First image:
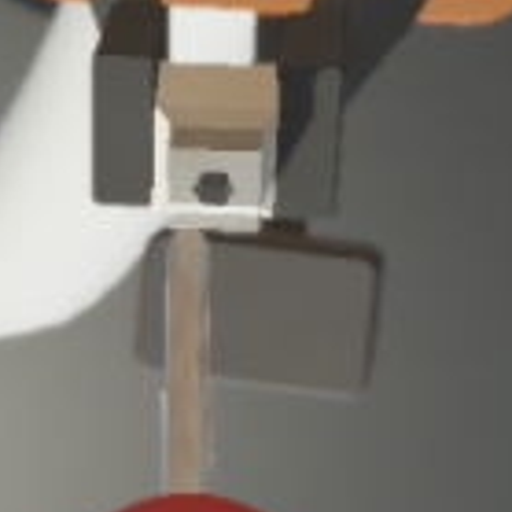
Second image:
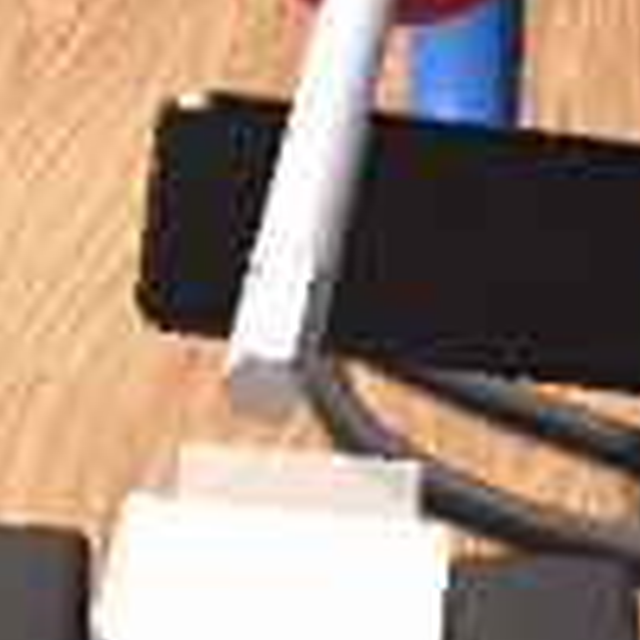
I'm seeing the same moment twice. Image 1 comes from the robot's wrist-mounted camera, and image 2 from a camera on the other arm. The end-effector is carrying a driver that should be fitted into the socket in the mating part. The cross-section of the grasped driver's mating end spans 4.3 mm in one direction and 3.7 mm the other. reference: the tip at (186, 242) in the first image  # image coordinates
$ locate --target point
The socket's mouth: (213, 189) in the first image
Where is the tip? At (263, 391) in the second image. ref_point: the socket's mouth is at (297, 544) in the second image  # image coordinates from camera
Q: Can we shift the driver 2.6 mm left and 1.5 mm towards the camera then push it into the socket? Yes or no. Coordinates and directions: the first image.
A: No. That move goes the wrong way. Roll the driver 3.7 deg clockwise, as seen from its rear end. Shift the driver 2.6 mm right and 1.5 mm towards the camera. Then push it straight in.
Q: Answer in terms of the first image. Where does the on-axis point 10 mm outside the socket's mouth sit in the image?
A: (212, 227)
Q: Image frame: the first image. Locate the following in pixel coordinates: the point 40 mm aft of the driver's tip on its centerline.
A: (188, 445)
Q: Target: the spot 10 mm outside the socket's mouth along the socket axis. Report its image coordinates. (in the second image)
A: (315, 432)
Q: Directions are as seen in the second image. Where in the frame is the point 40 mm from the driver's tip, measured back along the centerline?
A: (351, 36)
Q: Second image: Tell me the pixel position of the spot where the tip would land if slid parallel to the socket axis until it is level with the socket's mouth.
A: (240, 510)
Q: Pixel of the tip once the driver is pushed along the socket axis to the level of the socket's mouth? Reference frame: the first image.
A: (189, 200)
